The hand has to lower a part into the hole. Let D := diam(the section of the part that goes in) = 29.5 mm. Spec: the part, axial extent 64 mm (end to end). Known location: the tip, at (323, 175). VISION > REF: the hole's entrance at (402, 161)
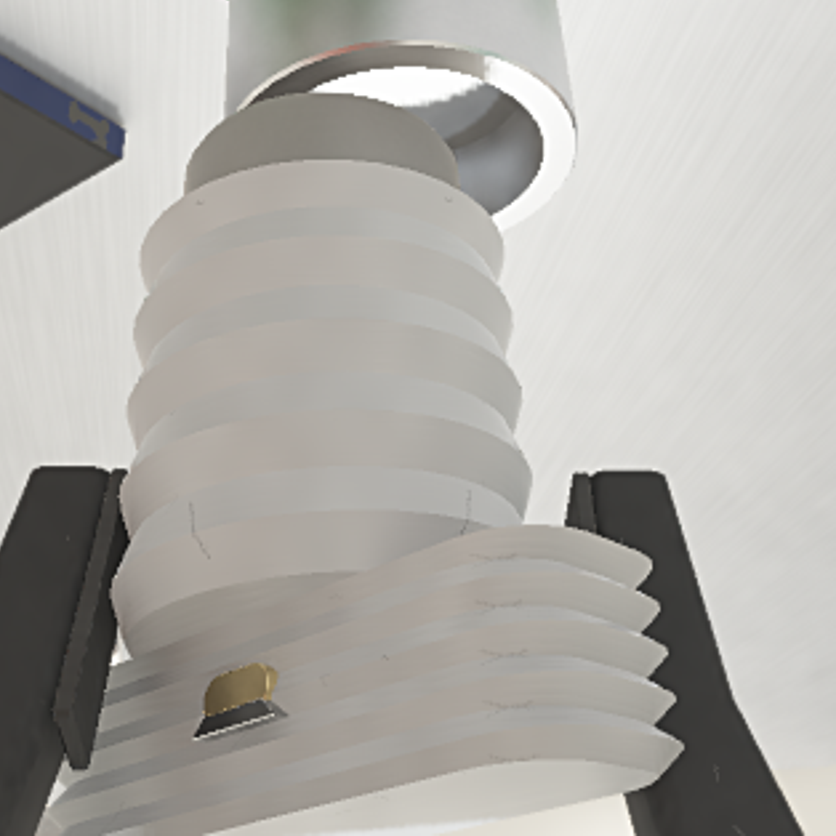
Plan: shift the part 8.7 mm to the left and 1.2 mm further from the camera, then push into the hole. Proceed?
Not yet. That move goes the wrong way. Move the part 8.7 mm to the right and 1.2 mm further from the camera. Then push it straight in.

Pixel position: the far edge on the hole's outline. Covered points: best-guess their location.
(401, 238)

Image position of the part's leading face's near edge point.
(316, 91)

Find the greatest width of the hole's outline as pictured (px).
286

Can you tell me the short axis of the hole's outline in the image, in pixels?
169

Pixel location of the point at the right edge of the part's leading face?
(451, 170)

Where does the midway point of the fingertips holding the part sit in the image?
(353, 499)

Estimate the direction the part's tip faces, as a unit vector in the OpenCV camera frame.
[-0.08, -0.81, 0.58]

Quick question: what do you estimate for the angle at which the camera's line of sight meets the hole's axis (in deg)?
53.7

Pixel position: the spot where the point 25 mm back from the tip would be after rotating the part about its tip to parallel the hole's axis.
(325, 384)
